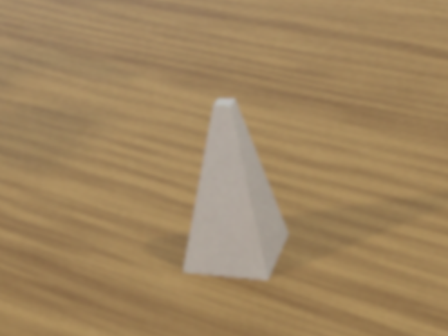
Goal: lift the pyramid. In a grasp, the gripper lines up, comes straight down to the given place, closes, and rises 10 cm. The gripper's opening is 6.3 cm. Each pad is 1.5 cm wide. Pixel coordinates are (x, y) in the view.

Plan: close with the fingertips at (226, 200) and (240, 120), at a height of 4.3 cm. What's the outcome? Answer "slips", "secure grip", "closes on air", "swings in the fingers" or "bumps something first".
secure grip
